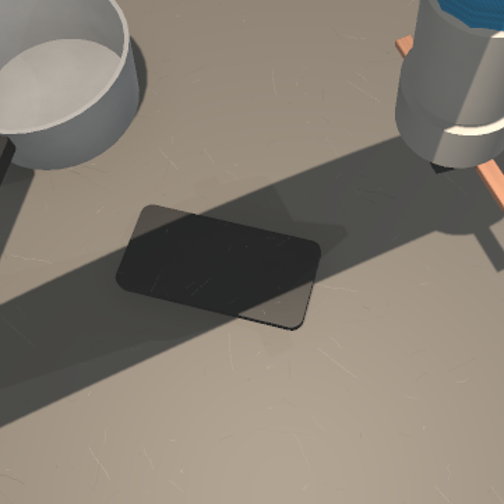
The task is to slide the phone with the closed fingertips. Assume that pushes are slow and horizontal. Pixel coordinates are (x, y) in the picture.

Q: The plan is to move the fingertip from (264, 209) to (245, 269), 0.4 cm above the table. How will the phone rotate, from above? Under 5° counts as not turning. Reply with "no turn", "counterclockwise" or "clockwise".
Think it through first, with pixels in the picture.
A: In the picture, it goes mostly down.
The center of mass is at (219, 265).
The push's line passes right of the center of mass.
Pushing down, right of the center of mass, turns it clockwise.
Answer: clockwise
